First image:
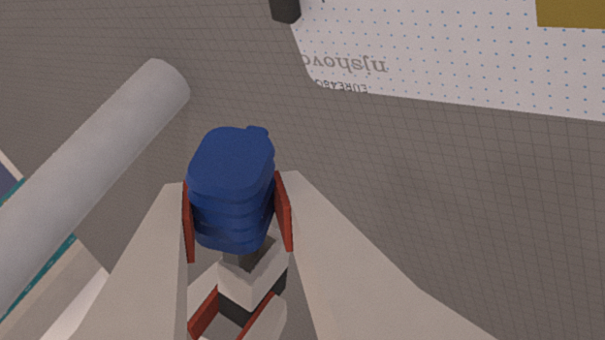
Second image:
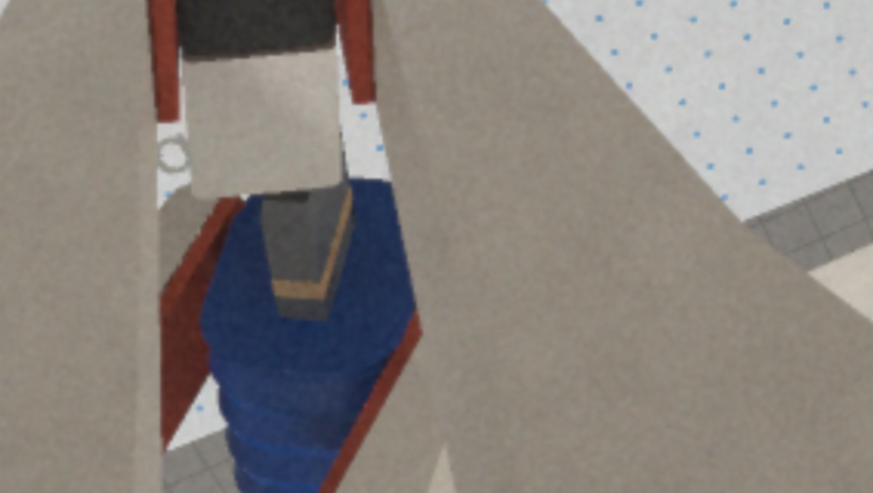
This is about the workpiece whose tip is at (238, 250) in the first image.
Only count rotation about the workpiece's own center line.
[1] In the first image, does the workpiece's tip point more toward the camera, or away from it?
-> away

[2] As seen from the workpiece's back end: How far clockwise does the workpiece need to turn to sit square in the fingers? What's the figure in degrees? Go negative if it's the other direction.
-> -23.4

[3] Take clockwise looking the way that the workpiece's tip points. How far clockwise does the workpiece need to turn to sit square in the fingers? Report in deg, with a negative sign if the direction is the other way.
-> -23.4
